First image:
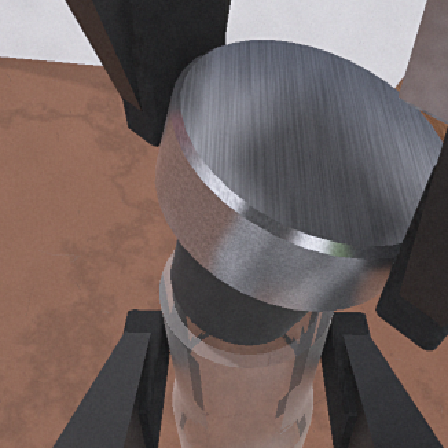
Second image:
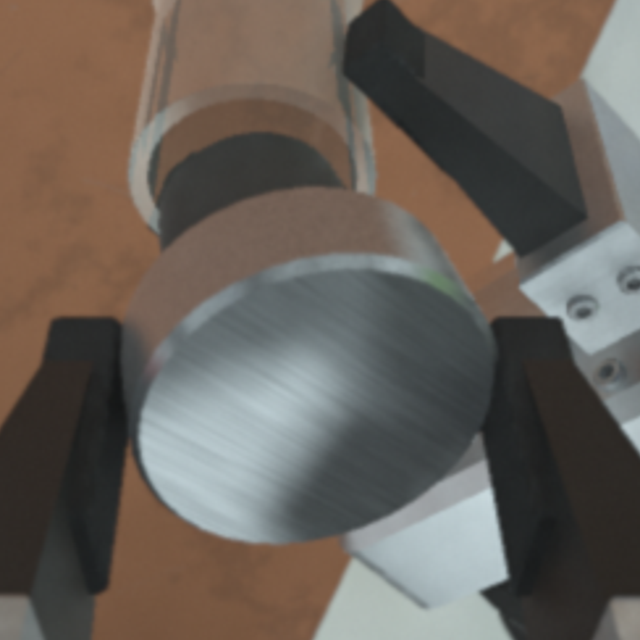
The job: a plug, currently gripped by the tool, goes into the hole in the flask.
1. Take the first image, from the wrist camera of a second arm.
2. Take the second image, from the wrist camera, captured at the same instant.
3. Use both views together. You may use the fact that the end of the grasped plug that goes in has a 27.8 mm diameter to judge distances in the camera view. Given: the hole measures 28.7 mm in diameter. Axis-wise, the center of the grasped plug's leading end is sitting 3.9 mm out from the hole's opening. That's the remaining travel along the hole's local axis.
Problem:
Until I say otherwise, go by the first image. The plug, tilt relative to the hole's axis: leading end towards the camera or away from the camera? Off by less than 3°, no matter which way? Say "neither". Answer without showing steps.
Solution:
neither
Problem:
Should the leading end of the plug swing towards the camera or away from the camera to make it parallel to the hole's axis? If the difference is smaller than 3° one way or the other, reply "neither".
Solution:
neither
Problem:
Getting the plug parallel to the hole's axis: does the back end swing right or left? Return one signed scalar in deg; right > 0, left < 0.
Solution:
-15.9
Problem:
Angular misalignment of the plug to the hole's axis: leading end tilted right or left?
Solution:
Left
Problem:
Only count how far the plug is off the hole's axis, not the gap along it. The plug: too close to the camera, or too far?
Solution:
Too close
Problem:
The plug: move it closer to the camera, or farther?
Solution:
Farther
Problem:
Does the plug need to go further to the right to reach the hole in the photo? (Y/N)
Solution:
Y
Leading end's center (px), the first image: [238, 280]
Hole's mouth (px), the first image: [247, 285]
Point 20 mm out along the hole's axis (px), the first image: [250, 216]
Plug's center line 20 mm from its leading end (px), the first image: [275, 214]
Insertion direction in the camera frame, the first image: [0.00, 0.64, 0.77]
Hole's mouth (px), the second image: [252, 182]
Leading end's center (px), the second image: [251, 215]
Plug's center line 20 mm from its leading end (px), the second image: [283, 307]
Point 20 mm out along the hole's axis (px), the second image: [248, 294]
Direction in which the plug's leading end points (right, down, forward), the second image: [-0.19, -0.48, 0.86]
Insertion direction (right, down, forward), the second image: [0.01, -0.64, 0.77]
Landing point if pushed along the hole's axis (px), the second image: [252, 195]
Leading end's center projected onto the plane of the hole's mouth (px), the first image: [238, 292]
